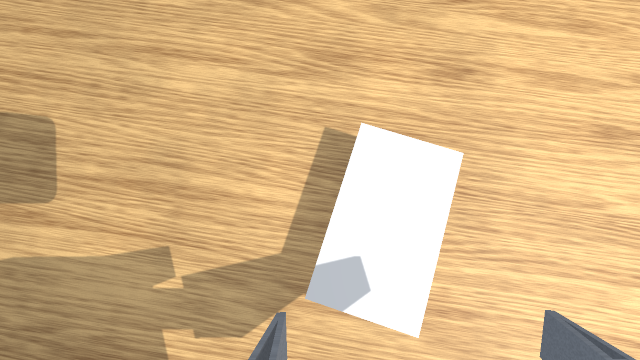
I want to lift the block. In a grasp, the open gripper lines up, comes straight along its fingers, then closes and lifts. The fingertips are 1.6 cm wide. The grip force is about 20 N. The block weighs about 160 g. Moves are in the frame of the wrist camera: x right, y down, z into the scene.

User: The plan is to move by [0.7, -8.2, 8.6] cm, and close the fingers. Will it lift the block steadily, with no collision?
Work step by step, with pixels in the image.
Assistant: Open fingertips: [314, 116] and [457, 114]
Their height above the table: 3.9 cm
Way in: clear.
Between the pads: nothing. They close 0.5 cm short of it.
Answer: No.

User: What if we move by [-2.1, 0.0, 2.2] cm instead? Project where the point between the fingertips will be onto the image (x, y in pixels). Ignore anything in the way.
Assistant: [340, 308]

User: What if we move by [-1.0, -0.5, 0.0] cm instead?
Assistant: [381, 318]
